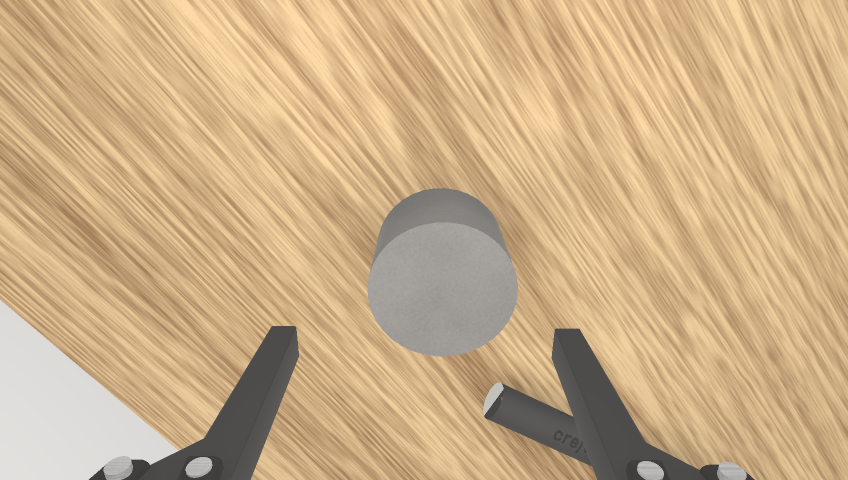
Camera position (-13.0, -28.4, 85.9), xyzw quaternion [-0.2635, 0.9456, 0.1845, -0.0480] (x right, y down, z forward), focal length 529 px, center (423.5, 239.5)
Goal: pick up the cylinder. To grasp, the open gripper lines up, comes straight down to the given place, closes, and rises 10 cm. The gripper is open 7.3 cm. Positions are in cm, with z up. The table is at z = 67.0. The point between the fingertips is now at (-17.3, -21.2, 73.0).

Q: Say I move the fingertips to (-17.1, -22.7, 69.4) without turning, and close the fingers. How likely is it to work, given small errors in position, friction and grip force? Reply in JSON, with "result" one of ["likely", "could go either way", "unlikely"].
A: {"result": "likely"}

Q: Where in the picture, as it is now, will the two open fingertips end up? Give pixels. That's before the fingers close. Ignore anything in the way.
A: (334, 248) and (549, 249)

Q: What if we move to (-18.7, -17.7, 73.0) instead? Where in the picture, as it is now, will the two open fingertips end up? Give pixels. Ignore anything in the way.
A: (289, 443) and (523, 445)

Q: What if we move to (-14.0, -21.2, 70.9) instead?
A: (216, 257) and (451, 258)

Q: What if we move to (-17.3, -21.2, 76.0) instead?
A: (268, 413) and (581, 415)

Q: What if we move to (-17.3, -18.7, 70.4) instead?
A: (282, 354) and (492, 355)
